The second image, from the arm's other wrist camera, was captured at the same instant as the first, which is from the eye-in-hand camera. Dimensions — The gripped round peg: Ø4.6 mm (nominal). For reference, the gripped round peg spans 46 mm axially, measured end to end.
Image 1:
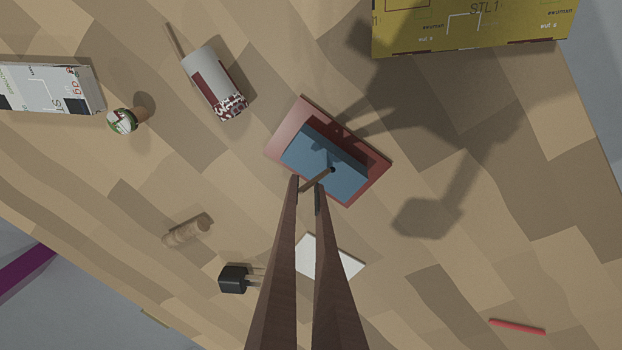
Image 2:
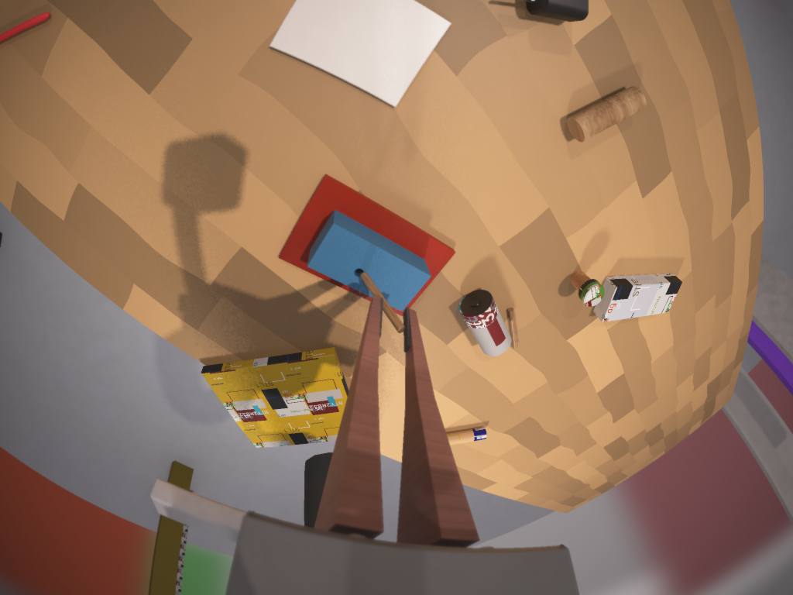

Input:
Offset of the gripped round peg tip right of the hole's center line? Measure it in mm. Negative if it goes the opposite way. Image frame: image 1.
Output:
-2.8
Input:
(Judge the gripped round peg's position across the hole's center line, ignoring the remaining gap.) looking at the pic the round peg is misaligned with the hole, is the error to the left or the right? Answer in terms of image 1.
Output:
to the left
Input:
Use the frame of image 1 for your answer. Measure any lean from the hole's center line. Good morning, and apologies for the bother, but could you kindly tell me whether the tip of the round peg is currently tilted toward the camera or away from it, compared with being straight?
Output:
Away
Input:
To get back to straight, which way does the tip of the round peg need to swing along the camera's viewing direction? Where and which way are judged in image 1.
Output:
Toward the camera
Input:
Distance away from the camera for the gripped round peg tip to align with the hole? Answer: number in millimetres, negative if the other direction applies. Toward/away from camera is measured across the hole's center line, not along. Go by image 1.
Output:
+0.3
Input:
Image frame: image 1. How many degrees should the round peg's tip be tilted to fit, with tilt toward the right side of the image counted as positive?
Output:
-21°
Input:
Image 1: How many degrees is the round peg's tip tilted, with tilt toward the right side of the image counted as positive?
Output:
21°
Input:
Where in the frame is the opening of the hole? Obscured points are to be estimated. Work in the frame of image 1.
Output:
[332, 169]
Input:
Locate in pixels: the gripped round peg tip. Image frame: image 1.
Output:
[328, 170]
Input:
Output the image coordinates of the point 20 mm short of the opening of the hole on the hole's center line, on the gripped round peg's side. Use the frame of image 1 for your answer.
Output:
[330, 182]
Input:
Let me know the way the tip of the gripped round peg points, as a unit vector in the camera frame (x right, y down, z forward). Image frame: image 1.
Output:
[0.46, -0.31, 0.83]
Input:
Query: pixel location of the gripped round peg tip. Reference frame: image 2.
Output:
[363, 275]
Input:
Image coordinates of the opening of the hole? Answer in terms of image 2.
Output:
[359, 272]
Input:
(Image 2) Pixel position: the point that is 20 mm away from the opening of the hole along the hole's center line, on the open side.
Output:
[360, 292]
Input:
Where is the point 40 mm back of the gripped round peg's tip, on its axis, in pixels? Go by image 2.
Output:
[395, 321]
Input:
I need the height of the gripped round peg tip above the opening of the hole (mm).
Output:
2.5 mm
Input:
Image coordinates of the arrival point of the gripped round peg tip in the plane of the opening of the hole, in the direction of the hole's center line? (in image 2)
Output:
[363, 273]
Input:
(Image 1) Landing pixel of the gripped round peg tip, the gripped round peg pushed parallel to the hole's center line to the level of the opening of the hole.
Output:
[328, 168]
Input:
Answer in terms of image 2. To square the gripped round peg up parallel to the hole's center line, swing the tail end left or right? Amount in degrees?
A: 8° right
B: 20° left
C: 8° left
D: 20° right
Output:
B
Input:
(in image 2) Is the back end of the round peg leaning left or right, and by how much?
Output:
Right, 20°
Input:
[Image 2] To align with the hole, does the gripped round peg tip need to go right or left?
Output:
Left
